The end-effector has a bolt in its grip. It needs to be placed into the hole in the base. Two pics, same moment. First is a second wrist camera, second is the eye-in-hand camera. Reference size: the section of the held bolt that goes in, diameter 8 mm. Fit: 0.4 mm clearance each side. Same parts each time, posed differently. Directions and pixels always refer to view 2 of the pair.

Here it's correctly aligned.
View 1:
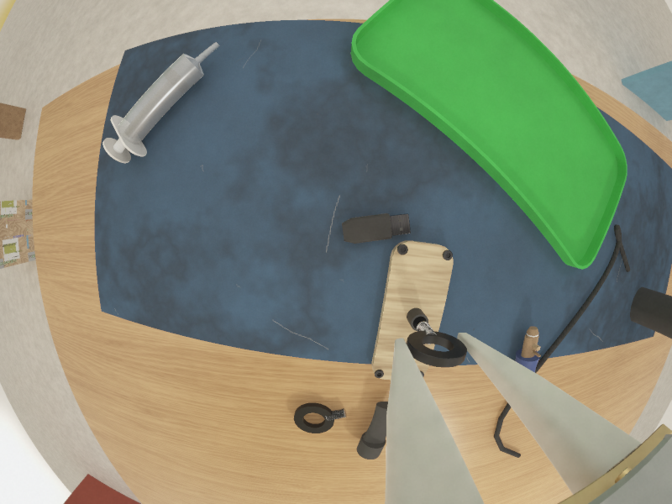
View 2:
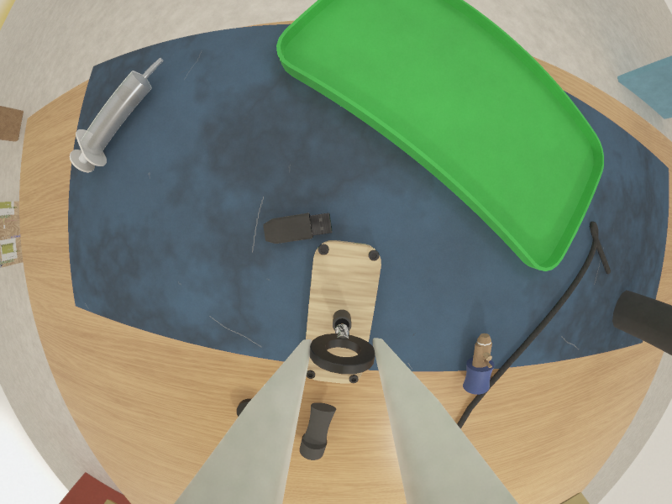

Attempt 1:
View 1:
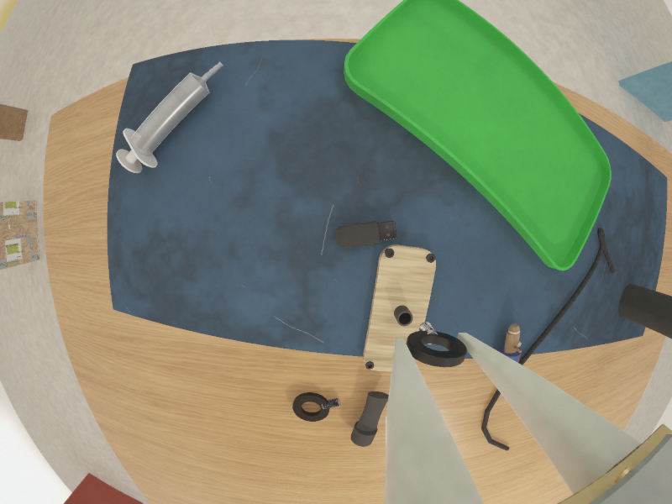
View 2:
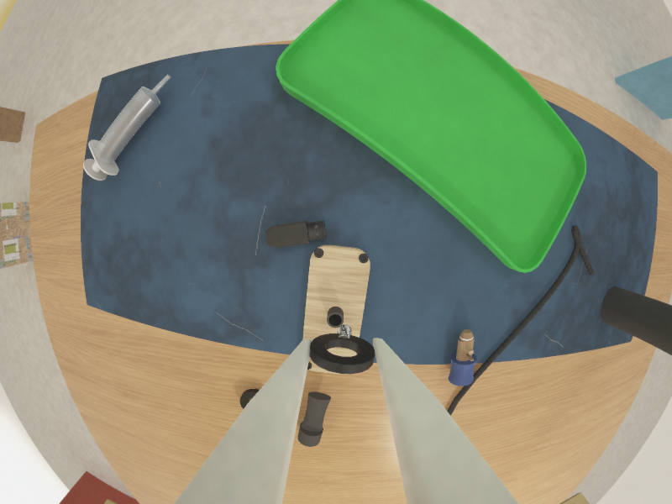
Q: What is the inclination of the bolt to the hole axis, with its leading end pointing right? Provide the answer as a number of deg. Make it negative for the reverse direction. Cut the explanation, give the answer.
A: 3
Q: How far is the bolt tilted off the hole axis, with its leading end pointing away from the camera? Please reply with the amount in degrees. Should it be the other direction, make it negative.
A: 1
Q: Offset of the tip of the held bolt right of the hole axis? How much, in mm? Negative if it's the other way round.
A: 5.8
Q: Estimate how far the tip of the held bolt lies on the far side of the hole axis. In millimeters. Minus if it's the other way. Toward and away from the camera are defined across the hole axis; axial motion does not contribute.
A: -5.1
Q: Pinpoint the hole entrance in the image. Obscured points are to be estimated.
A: [335, 320]
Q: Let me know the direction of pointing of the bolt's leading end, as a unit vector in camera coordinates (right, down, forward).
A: [0.07, -0.14, 0.99]

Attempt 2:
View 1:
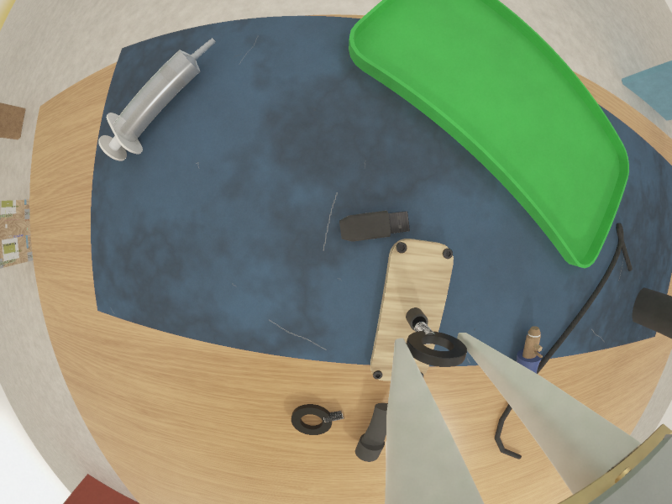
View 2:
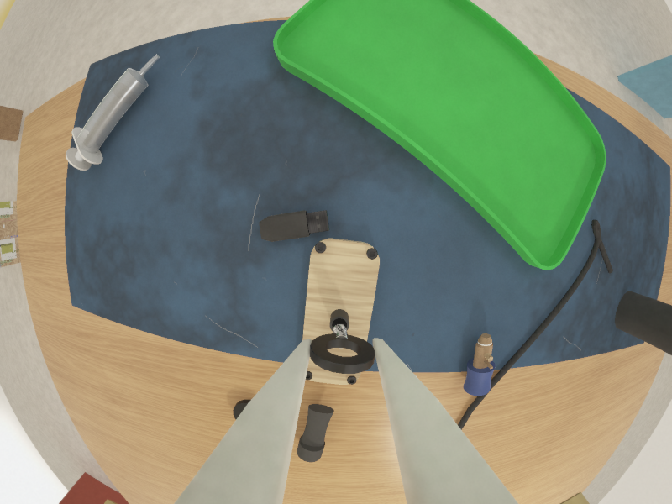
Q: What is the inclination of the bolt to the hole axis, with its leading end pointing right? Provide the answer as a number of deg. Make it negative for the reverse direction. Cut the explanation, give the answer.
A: -3
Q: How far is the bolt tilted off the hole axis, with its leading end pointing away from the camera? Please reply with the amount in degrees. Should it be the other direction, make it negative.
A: 0
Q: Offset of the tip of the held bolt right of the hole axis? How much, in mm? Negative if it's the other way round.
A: 0.1
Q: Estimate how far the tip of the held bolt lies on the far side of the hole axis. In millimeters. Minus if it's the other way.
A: 1.7
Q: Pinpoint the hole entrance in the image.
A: [339, 325]
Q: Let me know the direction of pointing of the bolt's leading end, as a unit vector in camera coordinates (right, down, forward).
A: [-0.04, -0.15, 0.99]

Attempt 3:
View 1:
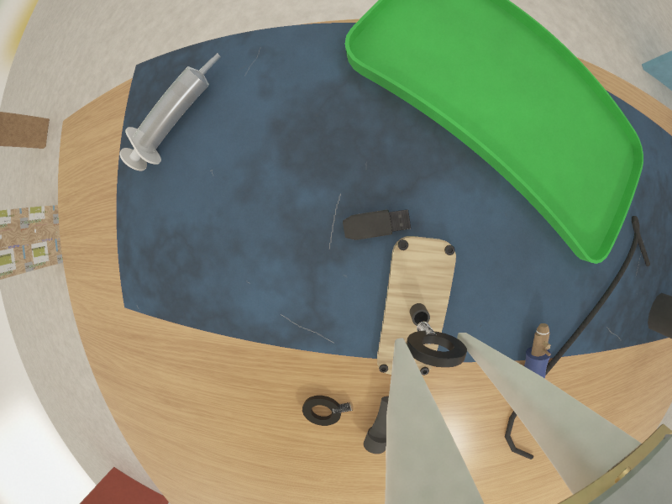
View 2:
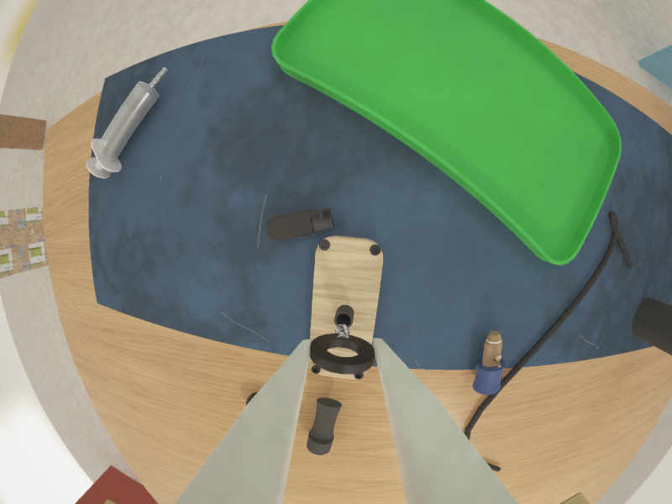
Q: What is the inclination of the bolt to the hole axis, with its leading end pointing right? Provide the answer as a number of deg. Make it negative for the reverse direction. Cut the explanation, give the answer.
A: -6
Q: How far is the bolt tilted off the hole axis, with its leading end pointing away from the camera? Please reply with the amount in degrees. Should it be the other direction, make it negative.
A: 2
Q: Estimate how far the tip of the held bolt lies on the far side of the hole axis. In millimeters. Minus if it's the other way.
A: 2.6
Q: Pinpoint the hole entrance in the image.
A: [343, 320]
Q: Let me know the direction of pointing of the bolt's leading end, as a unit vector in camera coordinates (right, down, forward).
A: [0.01, -0.15, 0.99]

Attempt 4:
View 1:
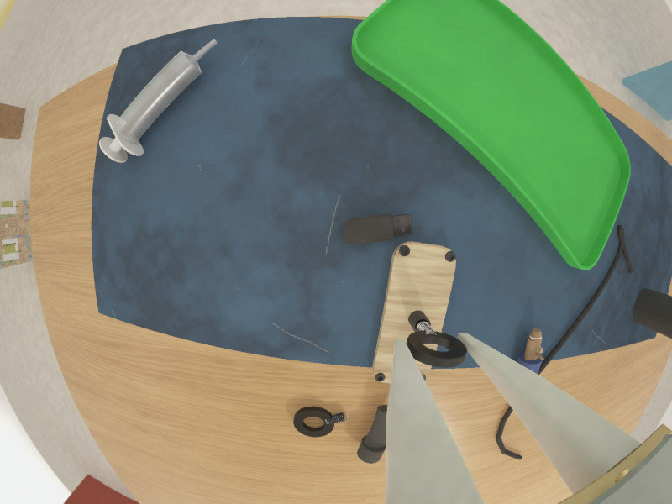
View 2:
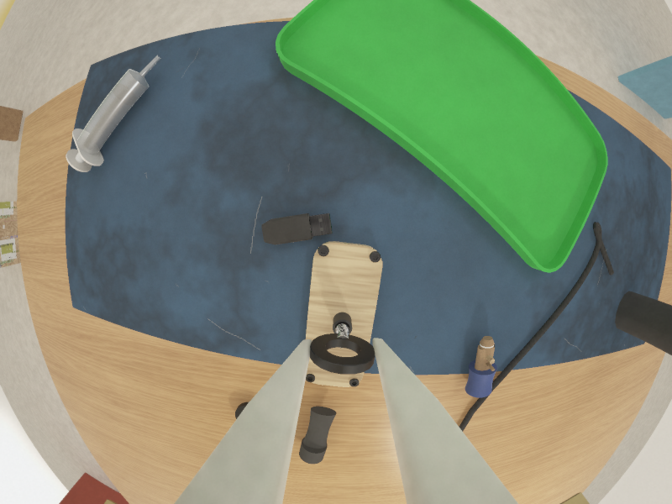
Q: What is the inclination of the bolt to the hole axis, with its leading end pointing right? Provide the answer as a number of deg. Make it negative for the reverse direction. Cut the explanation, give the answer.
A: 0
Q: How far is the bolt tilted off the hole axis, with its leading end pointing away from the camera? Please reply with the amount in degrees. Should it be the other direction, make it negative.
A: 0
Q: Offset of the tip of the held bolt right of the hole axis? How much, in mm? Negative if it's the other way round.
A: -0.2
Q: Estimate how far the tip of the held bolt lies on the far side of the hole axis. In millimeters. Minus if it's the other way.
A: -0.2
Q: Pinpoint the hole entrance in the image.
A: [342, 328]
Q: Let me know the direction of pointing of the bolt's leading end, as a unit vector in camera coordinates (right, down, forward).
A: [0.01, -0.16, 0.99]
